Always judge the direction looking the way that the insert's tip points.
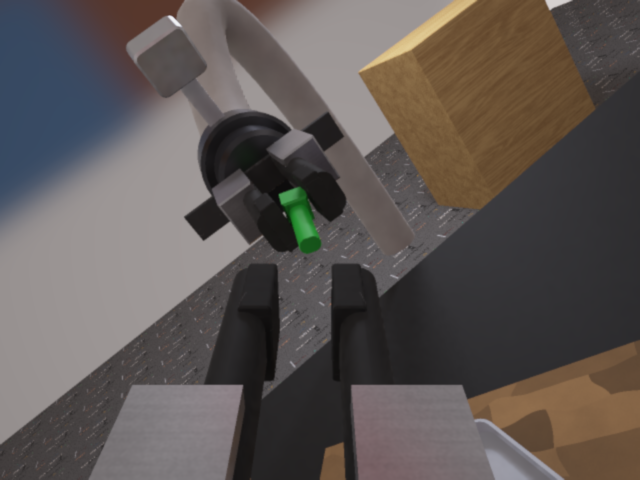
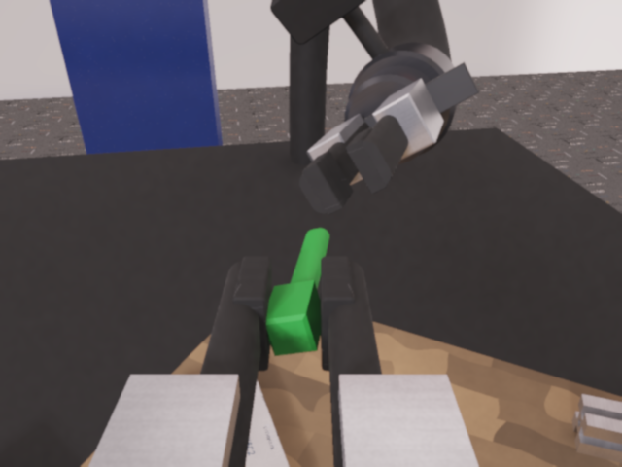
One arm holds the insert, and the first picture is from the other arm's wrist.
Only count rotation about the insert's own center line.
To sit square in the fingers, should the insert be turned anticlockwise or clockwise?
clockwise
